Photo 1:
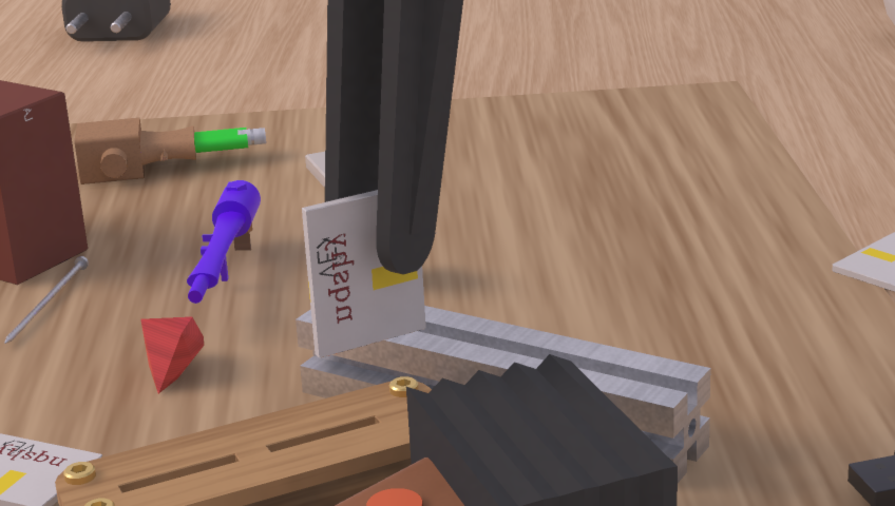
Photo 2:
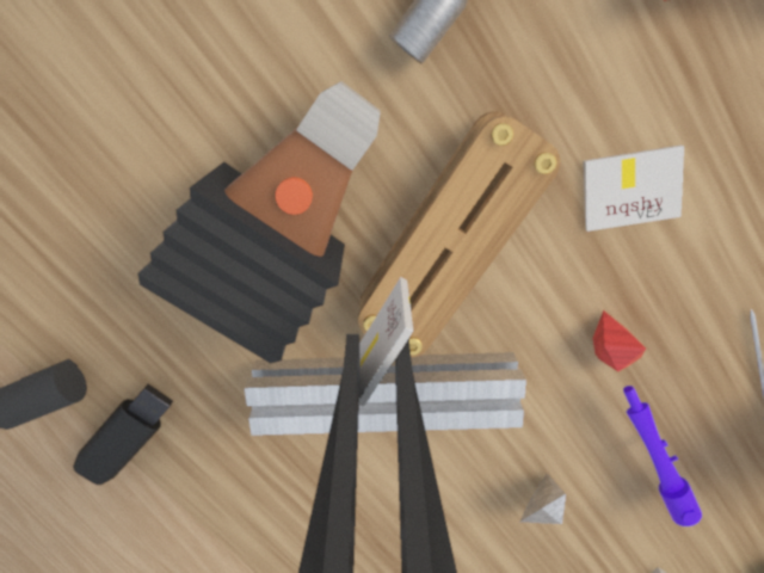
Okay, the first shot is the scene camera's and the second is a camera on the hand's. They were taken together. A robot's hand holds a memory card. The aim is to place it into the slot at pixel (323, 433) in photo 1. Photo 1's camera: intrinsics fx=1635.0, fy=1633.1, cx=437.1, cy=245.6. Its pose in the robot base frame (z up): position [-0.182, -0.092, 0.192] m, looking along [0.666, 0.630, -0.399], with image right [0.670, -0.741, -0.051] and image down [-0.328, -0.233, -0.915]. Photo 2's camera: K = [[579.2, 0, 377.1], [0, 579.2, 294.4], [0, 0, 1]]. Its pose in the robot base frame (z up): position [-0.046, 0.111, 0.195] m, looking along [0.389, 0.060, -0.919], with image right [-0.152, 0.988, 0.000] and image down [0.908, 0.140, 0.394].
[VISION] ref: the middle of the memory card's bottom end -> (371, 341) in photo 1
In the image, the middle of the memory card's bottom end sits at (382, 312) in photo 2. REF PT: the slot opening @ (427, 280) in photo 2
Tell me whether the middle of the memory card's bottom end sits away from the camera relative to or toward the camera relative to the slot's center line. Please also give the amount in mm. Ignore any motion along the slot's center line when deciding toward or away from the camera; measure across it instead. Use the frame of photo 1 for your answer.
Toward, 9.7 mm

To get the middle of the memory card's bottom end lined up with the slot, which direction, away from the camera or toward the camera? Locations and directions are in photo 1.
Away

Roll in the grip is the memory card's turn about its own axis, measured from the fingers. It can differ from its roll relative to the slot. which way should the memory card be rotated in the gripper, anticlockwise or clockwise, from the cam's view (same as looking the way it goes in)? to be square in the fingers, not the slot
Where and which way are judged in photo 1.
anticlockwise

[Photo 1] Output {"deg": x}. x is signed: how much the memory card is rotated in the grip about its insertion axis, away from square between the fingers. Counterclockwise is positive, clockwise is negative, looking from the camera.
{"deg": -29}

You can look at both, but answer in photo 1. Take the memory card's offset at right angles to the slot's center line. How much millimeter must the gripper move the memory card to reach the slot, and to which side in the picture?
11.4 mm to the left

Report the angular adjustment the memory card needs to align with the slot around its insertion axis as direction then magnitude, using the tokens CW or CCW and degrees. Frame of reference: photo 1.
CW 3

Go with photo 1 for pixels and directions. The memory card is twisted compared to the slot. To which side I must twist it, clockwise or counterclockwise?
Clockwise
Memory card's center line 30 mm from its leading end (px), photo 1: (360, 205)
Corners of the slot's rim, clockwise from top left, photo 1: (266, 445), (374, 415), (380, 422), (271, 451)
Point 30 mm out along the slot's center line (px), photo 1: (312, 307)
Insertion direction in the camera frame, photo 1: [0.05, 0.92, 0.40]
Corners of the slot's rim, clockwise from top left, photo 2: (444, 247), (453, 252), (410, 312), (403, 307)
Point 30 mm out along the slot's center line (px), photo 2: (435, 319)
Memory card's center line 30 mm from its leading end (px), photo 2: (384, 364)
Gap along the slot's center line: 25.8 mm
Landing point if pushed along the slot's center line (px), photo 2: (382, 279)
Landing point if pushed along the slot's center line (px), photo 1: (379, 451)

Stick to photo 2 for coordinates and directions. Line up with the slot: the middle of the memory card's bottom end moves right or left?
Right

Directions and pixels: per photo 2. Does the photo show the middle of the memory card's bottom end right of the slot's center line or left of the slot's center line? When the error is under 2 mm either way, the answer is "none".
Left
